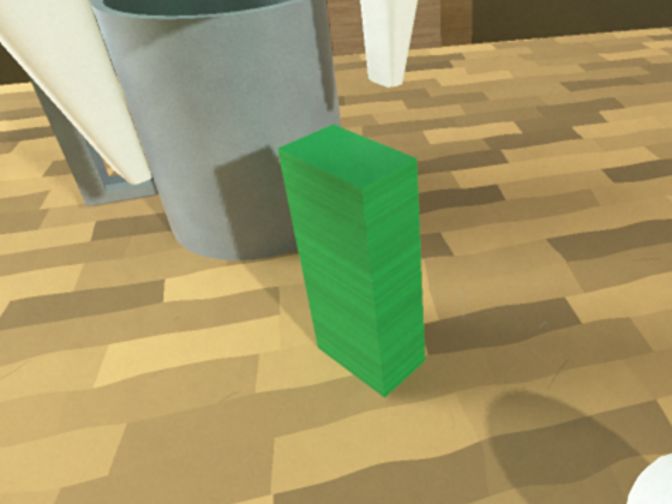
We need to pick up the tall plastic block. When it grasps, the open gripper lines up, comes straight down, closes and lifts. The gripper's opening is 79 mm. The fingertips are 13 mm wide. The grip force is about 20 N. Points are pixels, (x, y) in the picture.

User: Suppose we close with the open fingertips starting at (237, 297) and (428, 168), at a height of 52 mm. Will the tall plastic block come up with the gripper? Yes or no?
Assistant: Yes
